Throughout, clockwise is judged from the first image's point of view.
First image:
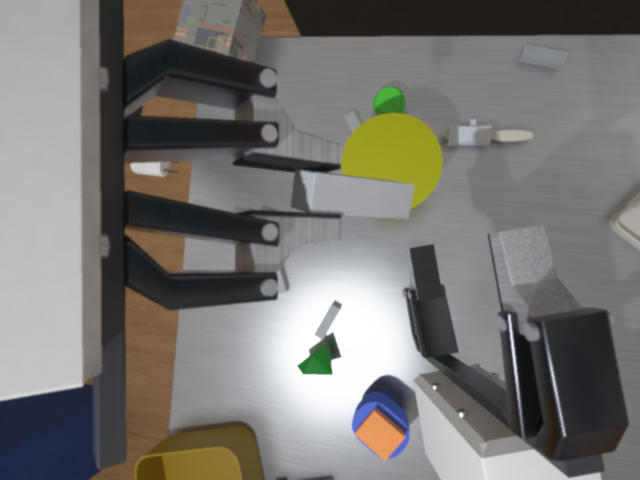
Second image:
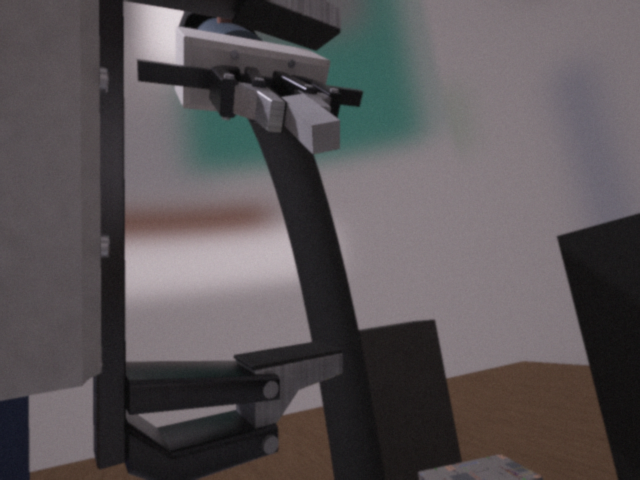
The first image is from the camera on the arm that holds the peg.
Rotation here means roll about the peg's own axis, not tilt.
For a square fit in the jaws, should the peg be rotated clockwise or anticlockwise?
anticlockwise
